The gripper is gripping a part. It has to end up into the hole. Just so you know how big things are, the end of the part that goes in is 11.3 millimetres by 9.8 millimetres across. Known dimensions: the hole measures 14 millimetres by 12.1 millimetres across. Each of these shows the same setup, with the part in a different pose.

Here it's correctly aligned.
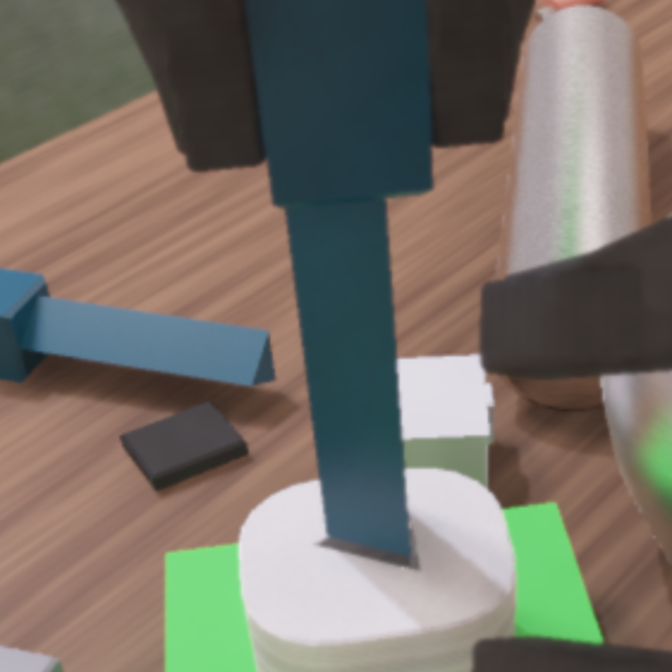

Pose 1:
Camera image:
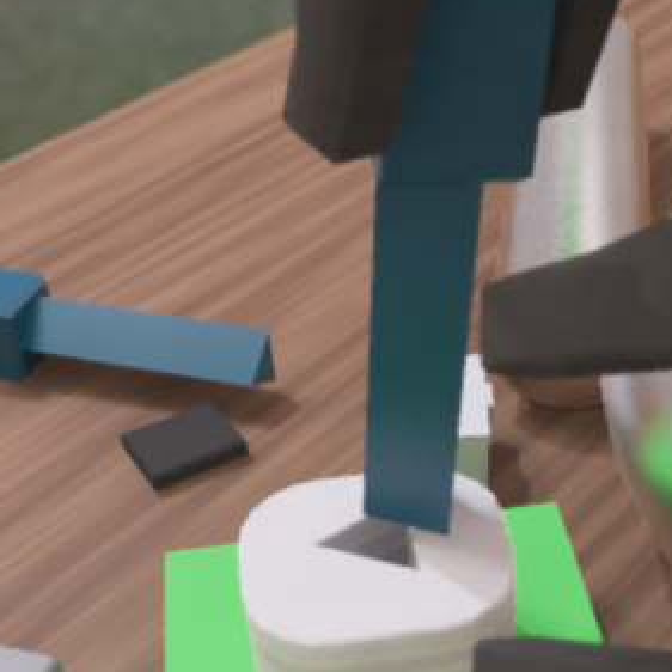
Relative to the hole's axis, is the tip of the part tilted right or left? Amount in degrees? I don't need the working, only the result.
Left, 6°
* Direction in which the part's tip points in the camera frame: [-0.08, 0.74, 0.66]

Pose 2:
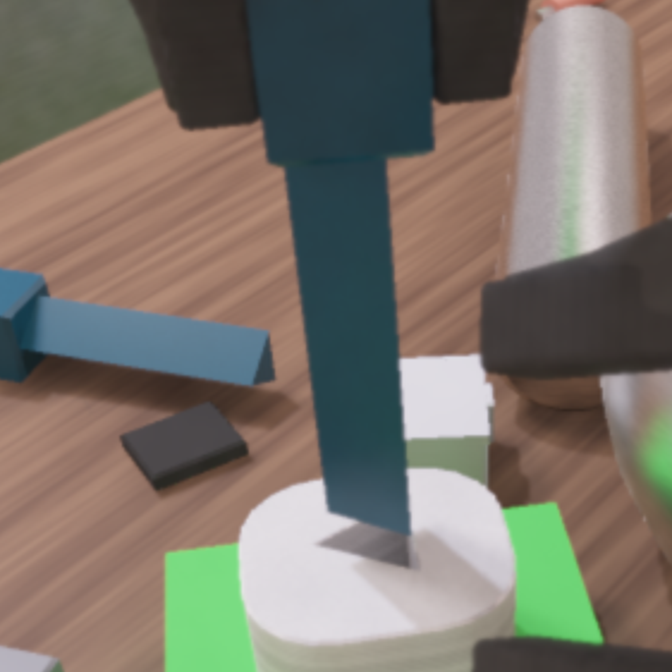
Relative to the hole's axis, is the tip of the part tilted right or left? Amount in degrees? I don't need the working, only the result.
0°
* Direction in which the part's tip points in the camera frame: [0.03, 0.74, 0.67]

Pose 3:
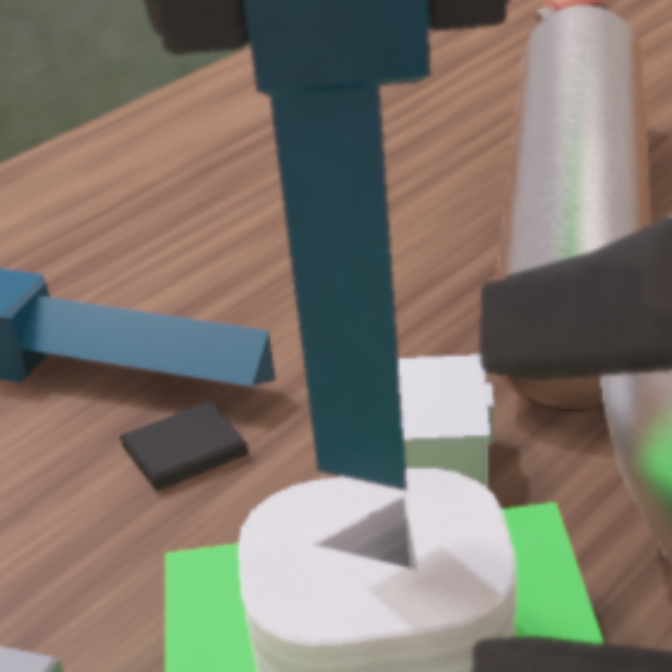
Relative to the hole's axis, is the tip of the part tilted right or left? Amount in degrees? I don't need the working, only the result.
0°
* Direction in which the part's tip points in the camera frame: [0.03, 0.74, 0.67]

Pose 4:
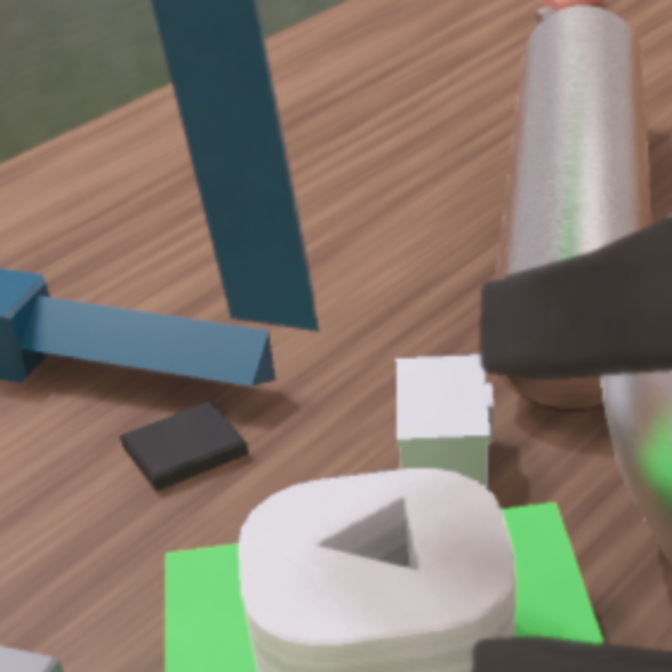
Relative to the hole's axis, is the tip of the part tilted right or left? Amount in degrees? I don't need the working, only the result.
Right, 4°
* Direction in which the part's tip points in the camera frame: [0.09, 0.73, 0.68]

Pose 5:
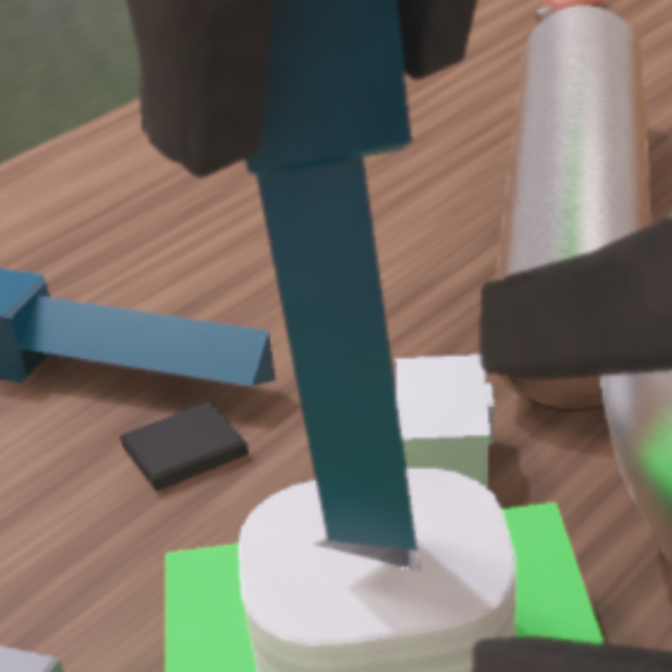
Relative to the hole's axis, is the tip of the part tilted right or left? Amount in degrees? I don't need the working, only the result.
Right, 3°
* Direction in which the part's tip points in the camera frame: [0.09, 0.78, 0.62]
